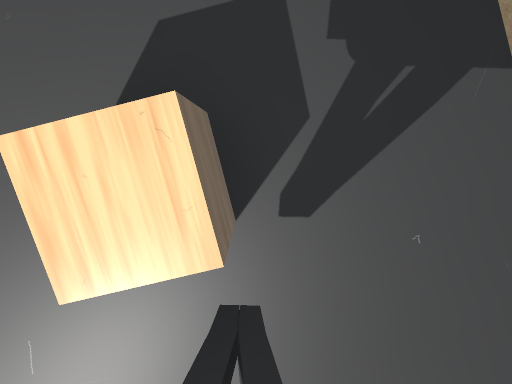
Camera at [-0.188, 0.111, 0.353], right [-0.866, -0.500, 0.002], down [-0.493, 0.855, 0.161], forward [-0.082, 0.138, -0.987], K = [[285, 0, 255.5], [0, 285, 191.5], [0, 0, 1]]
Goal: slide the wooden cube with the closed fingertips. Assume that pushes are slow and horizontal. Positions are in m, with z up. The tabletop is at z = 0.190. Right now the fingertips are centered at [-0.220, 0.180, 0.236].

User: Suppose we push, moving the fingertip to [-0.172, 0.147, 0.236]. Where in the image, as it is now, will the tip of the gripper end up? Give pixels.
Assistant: [179, 202]

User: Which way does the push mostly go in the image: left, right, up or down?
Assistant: up

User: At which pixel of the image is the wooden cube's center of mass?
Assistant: [147, 190]

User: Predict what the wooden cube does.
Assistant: It slides, and turns counterclockwise by about 15° (seen from above).

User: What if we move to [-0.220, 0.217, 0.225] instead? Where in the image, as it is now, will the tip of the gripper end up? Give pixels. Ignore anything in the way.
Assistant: [205, 361]

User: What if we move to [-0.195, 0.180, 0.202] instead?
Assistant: [205, 261]

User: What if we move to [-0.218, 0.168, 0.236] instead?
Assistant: [250, 293]

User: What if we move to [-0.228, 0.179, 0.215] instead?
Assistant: [257, 297]

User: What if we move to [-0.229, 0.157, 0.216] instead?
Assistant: [279, 265]

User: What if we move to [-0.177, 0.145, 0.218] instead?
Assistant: [201, 196]
